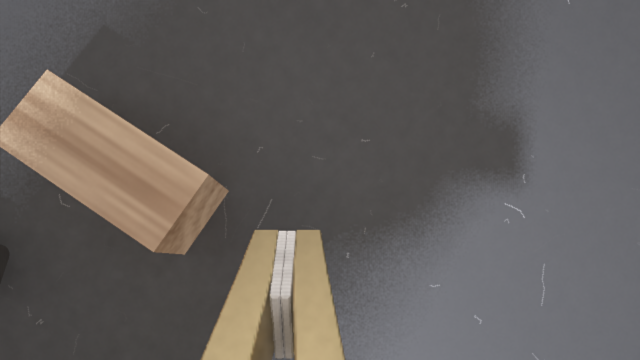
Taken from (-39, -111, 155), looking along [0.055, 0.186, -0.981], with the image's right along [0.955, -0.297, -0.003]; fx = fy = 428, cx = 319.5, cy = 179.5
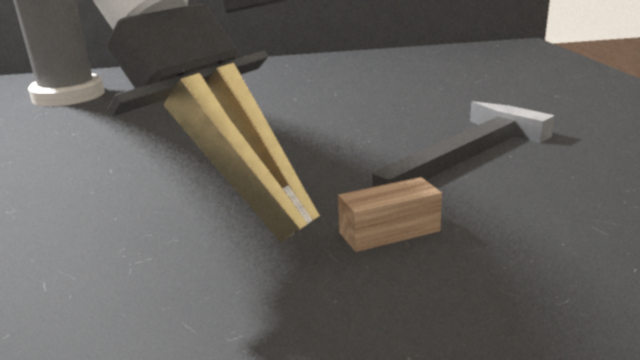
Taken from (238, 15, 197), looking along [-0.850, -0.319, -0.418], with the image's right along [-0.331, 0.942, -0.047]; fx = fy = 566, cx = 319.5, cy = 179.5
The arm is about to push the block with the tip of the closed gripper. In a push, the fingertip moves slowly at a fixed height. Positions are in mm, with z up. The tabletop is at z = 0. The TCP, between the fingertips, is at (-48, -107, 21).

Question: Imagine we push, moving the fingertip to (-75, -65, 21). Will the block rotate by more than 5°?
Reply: Yes

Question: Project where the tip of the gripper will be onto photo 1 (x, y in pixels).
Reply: (170, 159)
